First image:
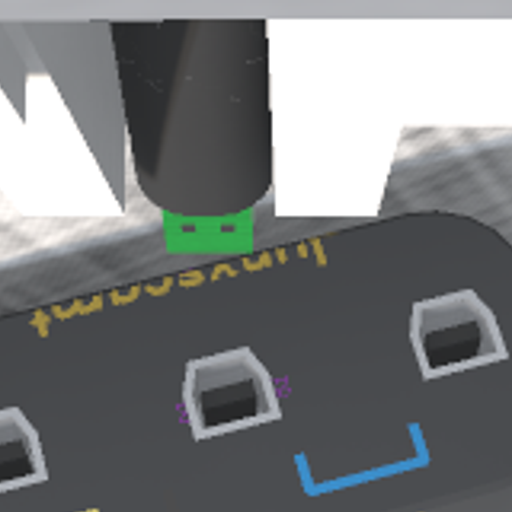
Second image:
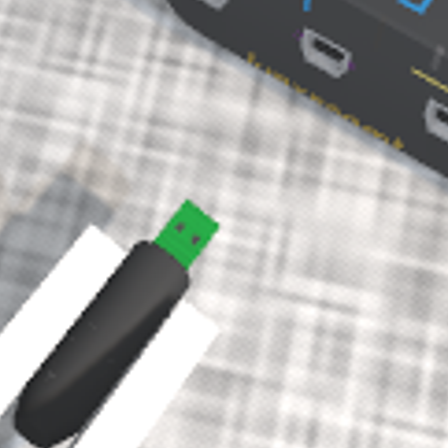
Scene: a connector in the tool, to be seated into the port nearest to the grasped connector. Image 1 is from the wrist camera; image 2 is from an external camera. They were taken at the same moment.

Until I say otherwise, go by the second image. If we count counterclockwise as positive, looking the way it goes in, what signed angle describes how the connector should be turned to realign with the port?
16°
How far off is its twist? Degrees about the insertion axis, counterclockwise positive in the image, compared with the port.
-16
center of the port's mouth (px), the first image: [228, 391]
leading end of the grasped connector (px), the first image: [211, 218]
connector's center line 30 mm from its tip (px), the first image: [196, 55]
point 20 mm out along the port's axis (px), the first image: [222, 326]
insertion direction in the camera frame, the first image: [0.00, 0.40, 0.92]
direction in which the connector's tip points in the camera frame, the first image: [-0.01, 0.40, 0.92]
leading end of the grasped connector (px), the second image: [198, 218]
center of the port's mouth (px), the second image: [324, 54]
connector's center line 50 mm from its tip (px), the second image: [40, 421]
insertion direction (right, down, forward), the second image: [0.57, -0.61, 0.54]
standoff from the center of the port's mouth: 46 mm
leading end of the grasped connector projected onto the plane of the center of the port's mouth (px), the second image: [324, 56]
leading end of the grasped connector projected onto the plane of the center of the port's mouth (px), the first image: [226, 386]
